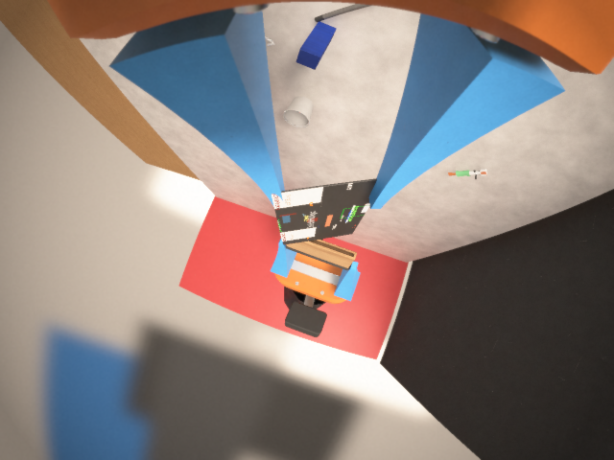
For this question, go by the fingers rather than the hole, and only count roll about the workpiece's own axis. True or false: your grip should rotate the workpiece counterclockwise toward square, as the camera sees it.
False
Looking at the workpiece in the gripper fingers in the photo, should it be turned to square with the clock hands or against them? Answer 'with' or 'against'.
with
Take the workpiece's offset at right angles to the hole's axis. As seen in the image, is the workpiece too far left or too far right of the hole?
Too far left
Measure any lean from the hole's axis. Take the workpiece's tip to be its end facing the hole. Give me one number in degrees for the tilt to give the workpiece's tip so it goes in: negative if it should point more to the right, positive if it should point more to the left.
-2.0°
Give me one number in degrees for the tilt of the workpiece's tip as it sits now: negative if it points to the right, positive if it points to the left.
+2.0°
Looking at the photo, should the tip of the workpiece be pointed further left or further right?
It should be pointed further right.
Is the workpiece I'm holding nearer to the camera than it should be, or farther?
It's farther than it should be.
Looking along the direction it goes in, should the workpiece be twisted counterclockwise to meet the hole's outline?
No.
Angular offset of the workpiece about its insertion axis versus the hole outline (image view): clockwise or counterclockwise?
counterclockwise
